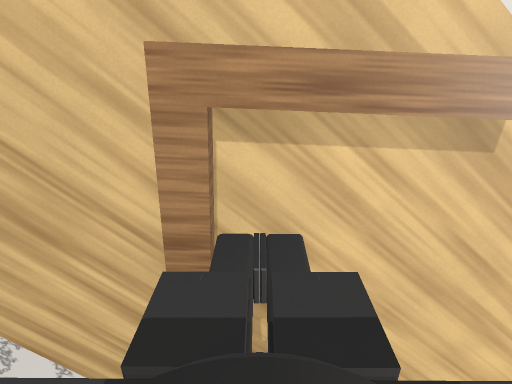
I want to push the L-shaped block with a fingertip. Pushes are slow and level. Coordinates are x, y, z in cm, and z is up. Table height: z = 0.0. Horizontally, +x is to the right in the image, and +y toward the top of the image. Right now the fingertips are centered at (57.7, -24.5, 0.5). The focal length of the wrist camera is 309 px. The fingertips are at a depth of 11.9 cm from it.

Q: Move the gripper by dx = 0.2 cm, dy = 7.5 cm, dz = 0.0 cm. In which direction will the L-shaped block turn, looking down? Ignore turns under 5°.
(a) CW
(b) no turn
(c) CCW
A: b

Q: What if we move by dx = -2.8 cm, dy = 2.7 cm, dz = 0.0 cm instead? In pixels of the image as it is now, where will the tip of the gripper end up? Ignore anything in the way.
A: (180, 182)

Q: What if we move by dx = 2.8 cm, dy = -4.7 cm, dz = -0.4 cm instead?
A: (321, 329)

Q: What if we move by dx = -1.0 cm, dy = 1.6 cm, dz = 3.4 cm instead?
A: (222, 269)
